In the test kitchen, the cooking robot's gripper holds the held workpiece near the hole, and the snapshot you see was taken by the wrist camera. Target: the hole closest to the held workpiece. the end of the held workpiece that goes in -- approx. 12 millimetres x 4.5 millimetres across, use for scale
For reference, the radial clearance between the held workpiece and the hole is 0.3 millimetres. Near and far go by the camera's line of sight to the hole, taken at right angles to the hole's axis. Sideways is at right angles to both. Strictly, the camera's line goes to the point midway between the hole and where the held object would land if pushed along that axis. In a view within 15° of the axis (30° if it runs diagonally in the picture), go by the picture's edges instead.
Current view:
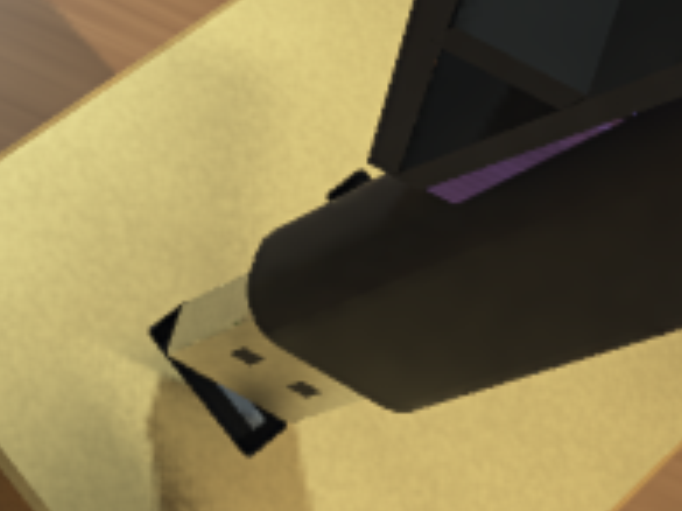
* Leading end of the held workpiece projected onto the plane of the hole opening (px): [218, 378]
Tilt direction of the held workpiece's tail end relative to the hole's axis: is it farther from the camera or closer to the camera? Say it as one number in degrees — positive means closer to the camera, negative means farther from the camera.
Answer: -1
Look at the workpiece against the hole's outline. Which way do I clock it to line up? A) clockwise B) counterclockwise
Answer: A
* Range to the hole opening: 13.1 cm
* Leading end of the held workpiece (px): [236, 364]
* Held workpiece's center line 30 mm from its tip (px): [543, 242]
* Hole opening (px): [218, 378]
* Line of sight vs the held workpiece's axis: 39 degrees
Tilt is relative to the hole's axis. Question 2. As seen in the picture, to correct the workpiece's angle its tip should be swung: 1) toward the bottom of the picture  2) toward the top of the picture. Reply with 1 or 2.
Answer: 1
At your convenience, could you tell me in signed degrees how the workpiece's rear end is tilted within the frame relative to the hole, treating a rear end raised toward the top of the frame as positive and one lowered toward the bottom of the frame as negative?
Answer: -10°
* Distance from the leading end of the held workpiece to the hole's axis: 0.0000 m
